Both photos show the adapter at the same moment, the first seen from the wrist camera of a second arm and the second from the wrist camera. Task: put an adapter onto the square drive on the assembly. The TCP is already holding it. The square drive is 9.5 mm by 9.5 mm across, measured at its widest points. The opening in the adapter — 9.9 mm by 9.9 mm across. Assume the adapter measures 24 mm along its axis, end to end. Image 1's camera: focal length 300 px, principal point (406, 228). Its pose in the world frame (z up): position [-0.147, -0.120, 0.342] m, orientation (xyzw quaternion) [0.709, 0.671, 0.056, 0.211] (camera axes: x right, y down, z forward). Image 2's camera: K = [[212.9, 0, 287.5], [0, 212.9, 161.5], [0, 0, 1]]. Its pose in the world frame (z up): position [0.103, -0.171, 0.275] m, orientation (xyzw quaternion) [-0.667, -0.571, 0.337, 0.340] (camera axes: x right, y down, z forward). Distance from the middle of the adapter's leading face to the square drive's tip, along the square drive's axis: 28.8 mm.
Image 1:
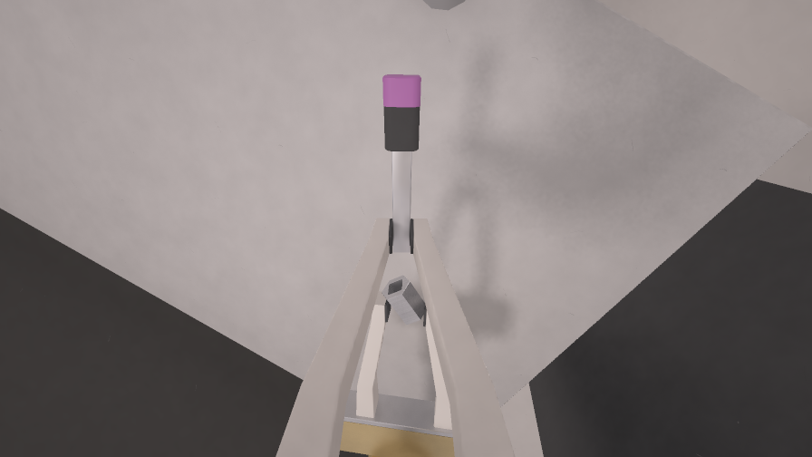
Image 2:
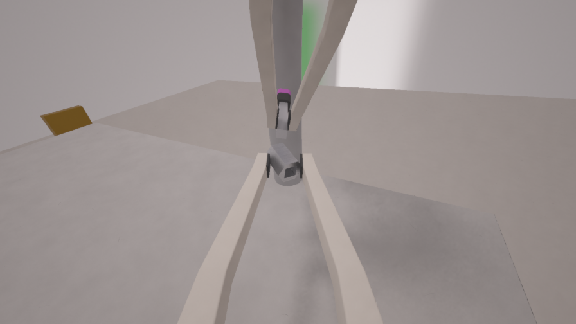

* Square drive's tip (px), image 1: (401, 247)
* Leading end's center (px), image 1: (395, 286)
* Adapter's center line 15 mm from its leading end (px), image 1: (406, 302)
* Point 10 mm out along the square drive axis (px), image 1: (401, 262)
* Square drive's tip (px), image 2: (281, 133)
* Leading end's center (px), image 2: (276, 152)
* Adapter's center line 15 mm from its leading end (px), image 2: (284, 164)
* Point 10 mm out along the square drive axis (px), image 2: (281, 140)
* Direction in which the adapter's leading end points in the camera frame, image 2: [-0.48, -0.62, 0.62]
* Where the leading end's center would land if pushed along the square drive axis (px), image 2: (277, 133)
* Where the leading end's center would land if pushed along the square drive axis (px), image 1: (394, 248)
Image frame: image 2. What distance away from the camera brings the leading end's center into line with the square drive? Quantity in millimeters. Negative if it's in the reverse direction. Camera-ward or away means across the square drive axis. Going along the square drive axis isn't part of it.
0
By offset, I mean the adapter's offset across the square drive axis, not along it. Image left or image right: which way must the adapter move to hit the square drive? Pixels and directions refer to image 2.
Image right
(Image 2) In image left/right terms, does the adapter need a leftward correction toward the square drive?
No
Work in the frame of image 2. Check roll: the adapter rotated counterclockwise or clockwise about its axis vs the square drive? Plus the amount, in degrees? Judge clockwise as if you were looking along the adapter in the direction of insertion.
2° counterclockwise
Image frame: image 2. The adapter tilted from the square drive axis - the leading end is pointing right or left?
Left
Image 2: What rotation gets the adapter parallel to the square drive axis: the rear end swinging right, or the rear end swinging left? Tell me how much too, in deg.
29° left
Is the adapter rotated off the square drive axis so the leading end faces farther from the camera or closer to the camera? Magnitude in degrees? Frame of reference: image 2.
2° closer
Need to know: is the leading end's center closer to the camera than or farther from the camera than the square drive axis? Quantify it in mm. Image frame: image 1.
0 mm
